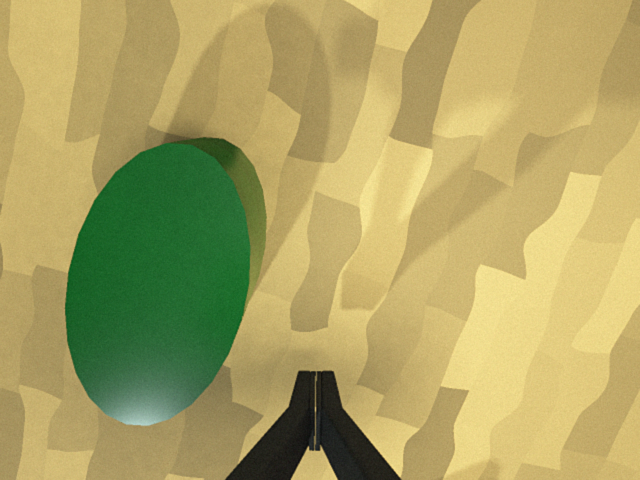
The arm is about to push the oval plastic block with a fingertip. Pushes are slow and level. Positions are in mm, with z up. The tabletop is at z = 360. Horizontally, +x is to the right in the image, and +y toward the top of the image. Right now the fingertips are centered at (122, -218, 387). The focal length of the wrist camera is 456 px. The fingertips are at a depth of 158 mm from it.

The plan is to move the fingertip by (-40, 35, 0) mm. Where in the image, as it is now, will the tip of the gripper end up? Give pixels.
(191, 296)

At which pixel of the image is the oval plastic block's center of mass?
(177, 273)

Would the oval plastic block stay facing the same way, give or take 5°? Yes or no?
Yes
